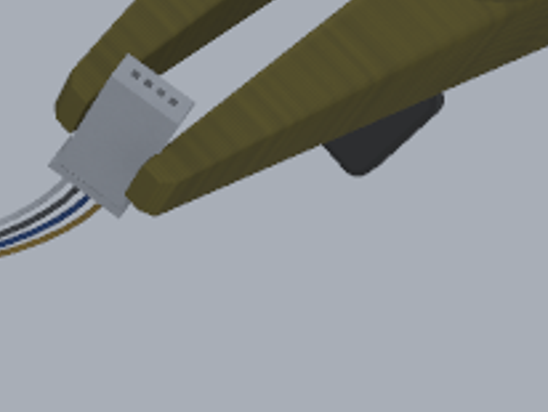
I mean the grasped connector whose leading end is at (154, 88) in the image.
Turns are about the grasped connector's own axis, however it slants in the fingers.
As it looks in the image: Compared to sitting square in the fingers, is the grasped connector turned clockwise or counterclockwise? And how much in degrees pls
15 degrees counterclockwise
